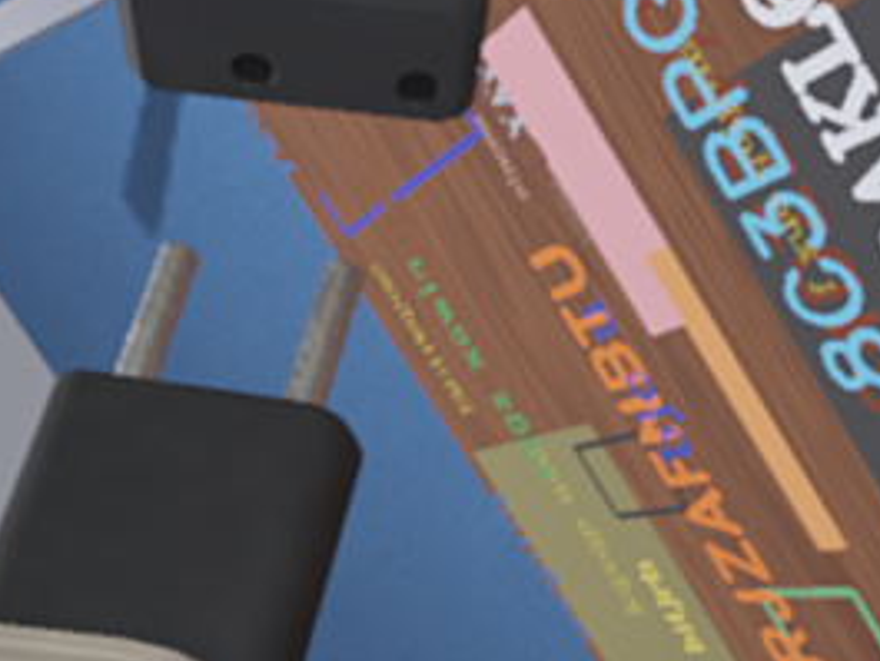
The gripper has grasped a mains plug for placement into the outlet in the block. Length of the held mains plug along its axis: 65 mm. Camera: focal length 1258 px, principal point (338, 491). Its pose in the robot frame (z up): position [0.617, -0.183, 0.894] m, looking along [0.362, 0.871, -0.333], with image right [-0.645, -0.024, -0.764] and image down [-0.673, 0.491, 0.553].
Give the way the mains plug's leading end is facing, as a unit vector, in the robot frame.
[0.56, -0.15, -0.81]
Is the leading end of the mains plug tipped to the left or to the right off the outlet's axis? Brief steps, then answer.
Leading end at (262, 259)
30 mm back along its center line: (175, 515)
If it were straight, that would be at (214, 513)
The difference has a component of 39.0 px to the left
At about 10.3 px/mm, that's 39.0 / 10.3 = 3.8 mm
Its tail end leans asin(3.8 / 30) = 7° that way, so its leading end points to the right
Final answer: right
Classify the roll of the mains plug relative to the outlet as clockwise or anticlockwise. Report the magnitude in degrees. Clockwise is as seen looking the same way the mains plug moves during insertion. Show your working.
Across its leading end, its midline runs from (164, 249) to (364, 270)
Matched to the outlet, that would run from (158, 234) to (367, 285)
So it's rolled about 14° anticlockwise
Final answer: 14° anticlockwise
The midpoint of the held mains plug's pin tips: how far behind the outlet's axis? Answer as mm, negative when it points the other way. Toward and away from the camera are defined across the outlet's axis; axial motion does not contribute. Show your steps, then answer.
Leading end at (262, 259), outlet at (335, 80)
Gap along the axis ≈ 24.3 mm
Pushed straight in, it lands at (294, 86)
Its miss has a component of 14.7 px away from the viewer
Scale that way ≈ 6.24 px/mm
Offset = 14.7 / 6.24 = 2.4 mm
Final answer: 2.4
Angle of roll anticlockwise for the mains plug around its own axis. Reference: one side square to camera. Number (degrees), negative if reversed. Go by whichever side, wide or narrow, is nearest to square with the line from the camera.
26
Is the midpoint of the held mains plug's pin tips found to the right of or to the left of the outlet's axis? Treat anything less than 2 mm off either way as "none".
left
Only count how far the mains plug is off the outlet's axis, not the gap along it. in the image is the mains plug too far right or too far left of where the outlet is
too far left
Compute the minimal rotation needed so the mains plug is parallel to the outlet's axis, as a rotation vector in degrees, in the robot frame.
[3, -8, 4]
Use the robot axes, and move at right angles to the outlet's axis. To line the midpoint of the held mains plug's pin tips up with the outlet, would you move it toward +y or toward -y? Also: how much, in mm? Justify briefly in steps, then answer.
Move to the right ≈ 4.4 mm, along [-0.72, 0.13, -0.68]
Move away from the viewer ≈ -2.3 mm, along [0.14, 0.99, 0.04]
y: 4.4 × 0.13 + -2.3 × 0.99 = -1.7 mm
Final answer: 1.7 mm -y
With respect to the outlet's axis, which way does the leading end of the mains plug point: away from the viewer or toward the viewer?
toward
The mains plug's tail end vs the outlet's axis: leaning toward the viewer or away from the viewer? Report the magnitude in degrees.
6° away
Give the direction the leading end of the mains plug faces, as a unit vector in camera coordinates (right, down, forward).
[0.26, -0.90, 0.34]
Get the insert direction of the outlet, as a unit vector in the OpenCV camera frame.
[0.13, -0.89, 0.43]
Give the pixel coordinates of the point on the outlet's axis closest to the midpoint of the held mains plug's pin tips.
(305, 254)
